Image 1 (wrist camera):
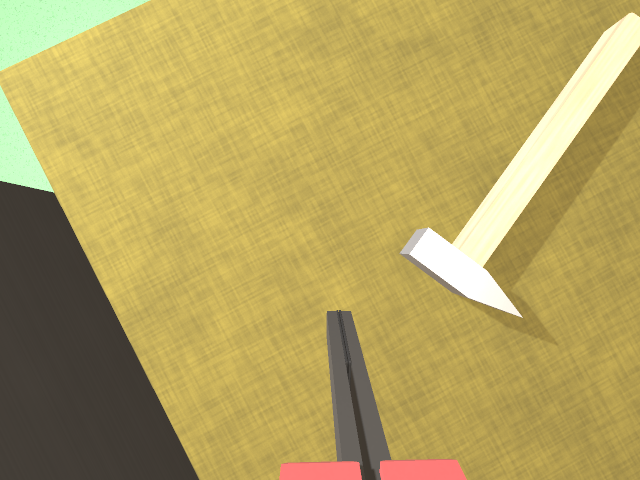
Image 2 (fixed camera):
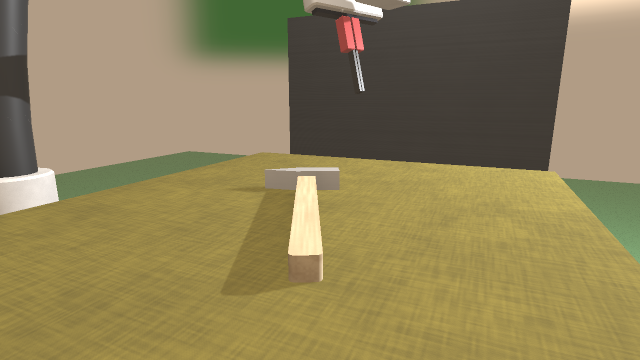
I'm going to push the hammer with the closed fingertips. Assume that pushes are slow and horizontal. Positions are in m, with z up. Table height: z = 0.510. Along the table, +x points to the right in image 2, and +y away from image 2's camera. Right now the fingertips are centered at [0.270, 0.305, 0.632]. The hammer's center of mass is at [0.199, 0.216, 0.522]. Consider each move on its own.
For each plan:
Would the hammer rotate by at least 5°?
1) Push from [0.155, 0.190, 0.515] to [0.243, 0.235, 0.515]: Yes
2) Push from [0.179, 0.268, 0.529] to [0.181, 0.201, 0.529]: Yes
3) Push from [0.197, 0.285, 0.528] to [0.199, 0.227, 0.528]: No
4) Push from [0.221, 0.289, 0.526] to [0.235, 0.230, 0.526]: Yes
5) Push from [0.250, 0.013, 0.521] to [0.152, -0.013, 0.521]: Yes
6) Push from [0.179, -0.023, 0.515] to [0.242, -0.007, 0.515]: Yes
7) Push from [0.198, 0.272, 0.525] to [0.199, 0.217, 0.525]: No
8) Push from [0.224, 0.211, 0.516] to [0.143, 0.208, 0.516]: Yes
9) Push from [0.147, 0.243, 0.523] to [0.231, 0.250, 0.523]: No
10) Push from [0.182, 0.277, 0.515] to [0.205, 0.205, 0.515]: No
